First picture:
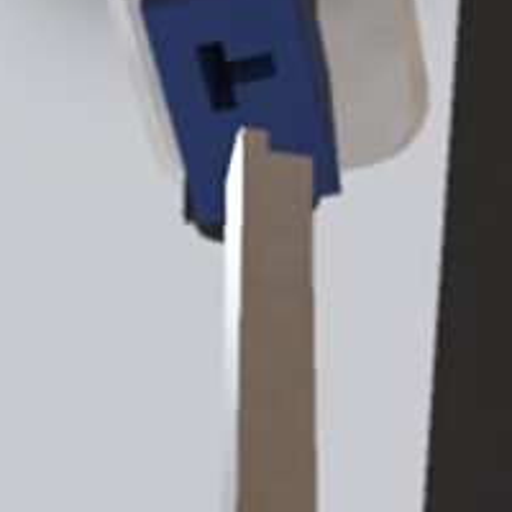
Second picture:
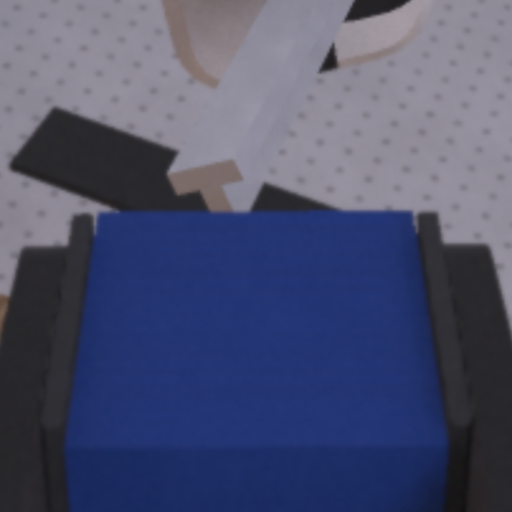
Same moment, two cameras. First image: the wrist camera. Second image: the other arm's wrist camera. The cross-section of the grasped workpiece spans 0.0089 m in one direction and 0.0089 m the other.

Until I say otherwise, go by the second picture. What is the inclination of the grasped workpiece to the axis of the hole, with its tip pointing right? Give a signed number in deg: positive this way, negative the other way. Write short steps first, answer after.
Tip at (215, 197)
30 mm back along its center line: (283, 68)
If it were straight, that would be at (219, 81)
The difference has a component of 63.9 px right
At about 7.7 px/mm, that's 63.9 / 7.7 = 8.3 mm
Its tail end leans asin(8.3 / 30) = 16° that way, so its tip points left
Answer: -16
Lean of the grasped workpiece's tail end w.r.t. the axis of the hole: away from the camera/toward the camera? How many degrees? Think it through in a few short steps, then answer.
Tip at (215, 197)
30 mm back along its center line: (283, 68)
If it were straight, that would be at (219, 81)
The difference has a component of 19.3 px toward the camera
At about 6.94 px/mm, that's 19.3 / 6.94 = 2.8 mm
Its tail end leans asin(2.8 / 30) = 5° that way, so its tip points away from the camera
Answer: toward, 5°
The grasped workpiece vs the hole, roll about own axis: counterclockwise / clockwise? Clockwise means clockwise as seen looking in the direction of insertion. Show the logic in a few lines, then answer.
Across its tip, its midline runs from (199, 166) to (230, 228)
Matched to the hole, that would run from (214, 166) to (216, 228)
So it's rolled about 23° clockwise
Answer: clockwise
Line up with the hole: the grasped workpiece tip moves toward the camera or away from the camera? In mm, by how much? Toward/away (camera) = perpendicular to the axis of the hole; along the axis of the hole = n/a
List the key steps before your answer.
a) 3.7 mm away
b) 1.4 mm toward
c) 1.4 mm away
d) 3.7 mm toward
The second picture: tip at (215, 197), hole at (209, 294)
The first picture: tip at (272, 161), hole at (239, 72)
Let g be the gap along the axis, d the offset away from the second picture's camera, and s the offset to the right in the second picture
s ≈ 0.3 mm
In the second picture it looks 11.3 mm out along the axis: 0.55 g - 0.83 d = 11.3
In the first picture it looks 3.7 mm across the axis (right is positive): 0.97 d + 0.26 s = 3.7
Solving: g = 26.2 mm, d = 3.7 mm
Answer: d
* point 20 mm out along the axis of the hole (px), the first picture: (240, 143)
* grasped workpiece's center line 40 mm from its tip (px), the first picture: (271, 432)
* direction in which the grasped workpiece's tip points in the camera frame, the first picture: [0.02, -0.84, 0.54]
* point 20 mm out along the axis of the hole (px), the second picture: (212, 196)
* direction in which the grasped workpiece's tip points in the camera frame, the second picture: [-0.29, 0.59, -0.75]
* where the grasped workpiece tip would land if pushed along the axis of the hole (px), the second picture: (211, 325)
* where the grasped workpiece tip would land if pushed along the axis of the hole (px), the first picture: (268, 66)
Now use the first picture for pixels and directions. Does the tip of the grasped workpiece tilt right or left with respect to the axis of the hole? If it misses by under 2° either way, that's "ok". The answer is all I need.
ok
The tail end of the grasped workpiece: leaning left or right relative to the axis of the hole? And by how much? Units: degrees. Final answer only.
left, 1°
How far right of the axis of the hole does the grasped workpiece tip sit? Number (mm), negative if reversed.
+3.7
